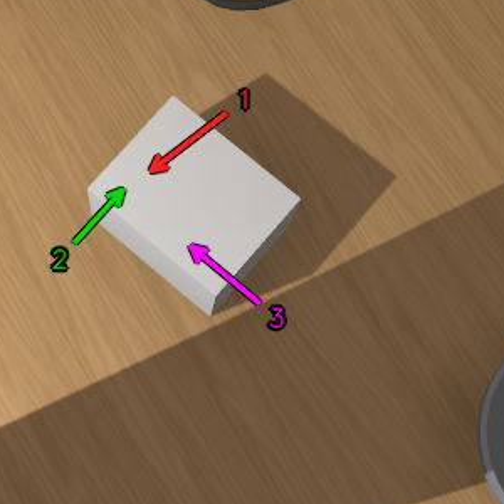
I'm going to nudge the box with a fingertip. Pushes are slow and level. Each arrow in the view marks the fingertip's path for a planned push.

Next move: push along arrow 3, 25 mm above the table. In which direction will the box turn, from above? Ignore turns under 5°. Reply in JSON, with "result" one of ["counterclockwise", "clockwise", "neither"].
{"result": "clockwise"}
